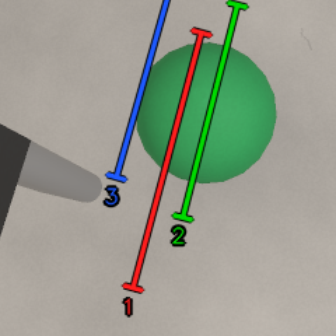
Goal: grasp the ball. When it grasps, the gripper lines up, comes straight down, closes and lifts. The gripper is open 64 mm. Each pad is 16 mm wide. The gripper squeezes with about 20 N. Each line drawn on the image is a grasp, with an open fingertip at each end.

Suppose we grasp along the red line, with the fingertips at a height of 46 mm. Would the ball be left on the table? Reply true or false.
true
